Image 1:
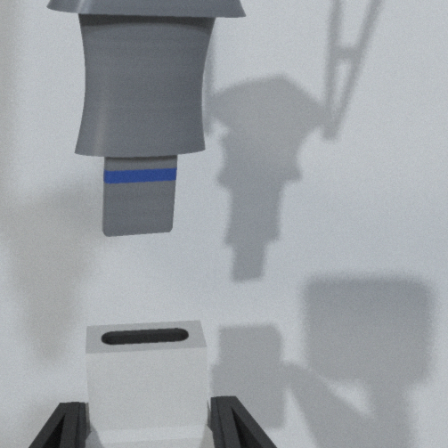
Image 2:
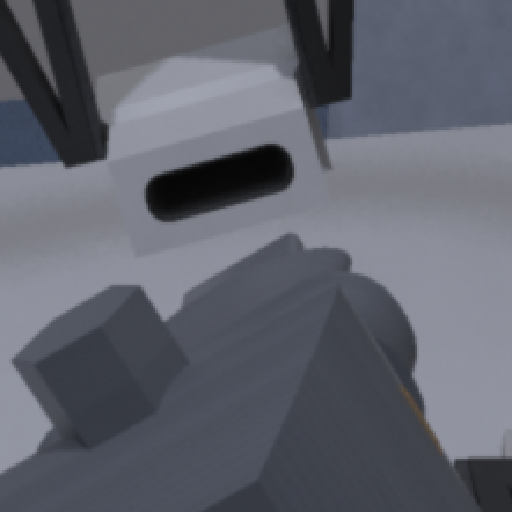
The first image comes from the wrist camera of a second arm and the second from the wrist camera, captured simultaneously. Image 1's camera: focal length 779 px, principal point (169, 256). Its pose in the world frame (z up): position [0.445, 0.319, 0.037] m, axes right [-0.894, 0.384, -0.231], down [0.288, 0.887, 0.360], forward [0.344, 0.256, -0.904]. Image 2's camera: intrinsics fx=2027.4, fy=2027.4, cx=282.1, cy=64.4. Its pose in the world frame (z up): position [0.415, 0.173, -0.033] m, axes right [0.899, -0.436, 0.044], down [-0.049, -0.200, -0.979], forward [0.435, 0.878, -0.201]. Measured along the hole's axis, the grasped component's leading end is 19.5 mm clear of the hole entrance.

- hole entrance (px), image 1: (145, 336)
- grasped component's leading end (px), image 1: (137, 232)
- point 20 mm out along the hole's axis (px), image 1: (141, 237)
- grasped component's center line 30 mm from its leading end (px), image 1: (146, 68)
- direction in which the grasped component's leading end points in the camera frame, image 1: [-0.06, 0.92, 0.39]
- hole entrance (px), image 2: (219, 183)
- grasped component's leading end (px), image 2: (243, 271)
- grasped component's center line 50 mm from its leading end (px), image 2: (216, 462)
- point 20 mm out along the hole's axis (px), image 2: (226, 235)
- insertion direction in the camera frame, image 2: [-0.07, -0.20, 0.98]
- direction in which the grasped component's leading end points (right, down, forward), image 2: [0.02, -0.19, 0.98]
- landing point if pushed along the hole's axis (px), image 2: (235, 217)
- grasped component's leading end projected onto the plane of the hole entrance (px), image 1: (140, 326)
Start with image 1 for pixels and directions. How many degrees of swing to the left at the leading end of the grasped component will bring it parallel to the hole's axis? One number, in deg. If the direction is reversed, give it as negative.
-5
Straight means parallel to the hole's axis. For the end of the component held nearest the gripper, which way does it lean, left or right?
right
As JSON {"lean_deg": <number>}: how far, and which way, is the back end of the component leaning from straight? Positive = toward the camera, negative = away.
{"lean_deg": 2}
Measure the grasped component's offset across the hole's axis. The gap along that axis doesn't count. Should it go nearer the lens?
Yes
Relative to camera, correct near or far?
Near
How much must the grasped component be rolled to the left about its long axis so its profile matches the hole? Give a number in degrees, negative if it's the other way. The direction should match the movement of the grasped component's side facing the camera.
16
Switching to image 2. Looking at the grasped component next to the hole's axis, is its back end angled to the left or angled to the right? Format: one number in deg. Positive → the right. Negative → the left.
-5
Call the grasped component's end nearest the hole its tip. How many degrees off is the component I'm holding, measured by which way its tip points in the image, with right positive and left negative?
5°
